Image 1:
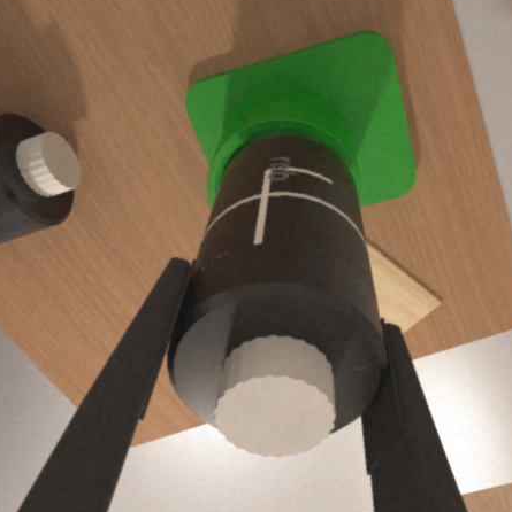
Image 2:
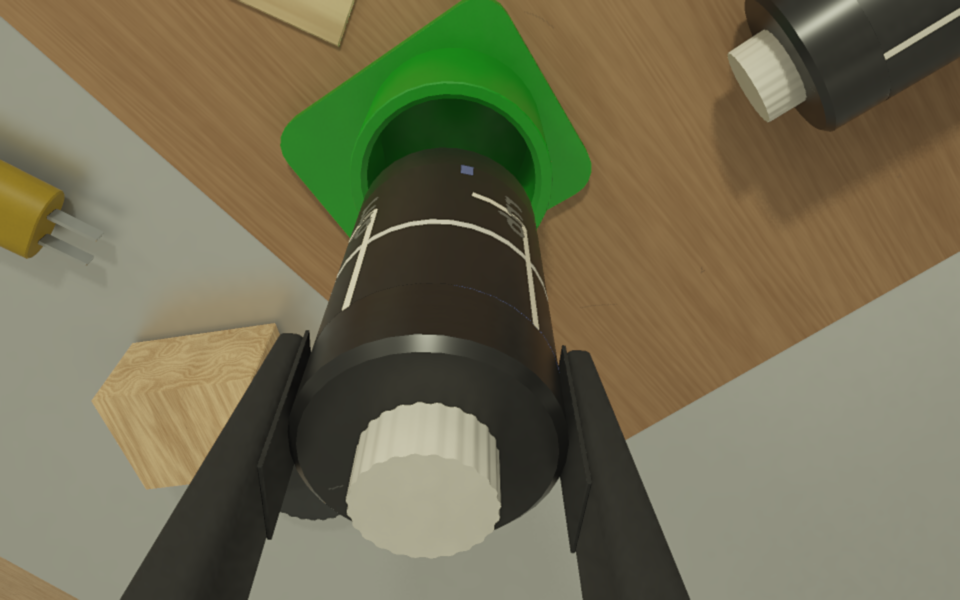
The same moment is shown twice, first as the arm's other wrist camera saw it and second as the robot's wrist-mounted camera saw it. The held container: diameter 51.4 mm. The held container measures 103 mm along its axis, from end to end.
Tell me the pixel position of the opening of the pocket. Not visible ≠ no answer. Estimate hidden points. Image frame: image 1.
(284, 194)
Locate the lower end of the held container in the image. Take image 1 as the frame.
(288, 200)
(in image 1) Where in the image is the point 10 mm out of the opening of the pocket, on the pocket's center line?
(283, 205)
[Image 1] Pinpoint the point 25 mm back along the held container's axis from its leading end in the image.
(286, 233)
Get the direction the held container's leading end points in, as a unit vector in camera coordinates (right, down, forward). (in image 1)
[-0.02, -0.54, 0.84]
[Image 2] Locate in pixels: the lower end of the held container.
(447, 229)
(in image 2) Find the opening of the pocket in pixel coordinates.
(451, 184)
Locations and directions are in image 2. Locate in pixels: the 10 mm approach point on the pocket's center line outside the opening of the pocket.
(450, 198)
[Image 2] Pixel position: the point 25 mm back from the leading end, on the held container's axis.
(444, 272)
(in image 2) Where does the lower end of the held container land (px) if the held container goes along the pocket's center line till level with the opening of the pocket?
(449, 204)
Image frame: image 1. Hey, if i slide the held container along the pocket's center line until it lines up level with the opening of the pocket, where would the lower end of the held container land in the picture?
(290, 180)
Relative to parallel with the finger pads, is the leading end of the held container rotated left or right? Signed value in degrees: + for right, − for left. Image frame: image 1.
0
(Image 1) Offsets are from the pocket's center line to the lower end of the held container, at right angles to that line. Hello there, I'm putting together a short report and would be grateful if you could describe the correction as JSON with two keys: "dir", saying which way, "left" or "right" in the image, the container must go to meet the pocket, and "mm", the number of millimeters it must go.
{"dir": "left", "mm": 2}
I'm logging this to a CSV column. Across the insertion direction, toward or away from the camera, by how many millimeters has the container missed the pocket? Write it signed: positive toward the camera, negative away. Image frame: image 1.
6
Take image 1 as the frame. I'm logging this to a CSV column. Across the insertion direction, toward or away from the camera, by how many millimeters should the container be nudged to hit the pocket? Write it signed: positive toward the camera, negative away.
-6
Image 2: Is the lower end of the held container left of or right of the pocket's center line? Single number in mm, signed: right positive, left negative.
0
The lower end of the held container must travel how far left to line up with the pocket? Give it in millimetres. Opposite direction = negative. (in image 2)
0
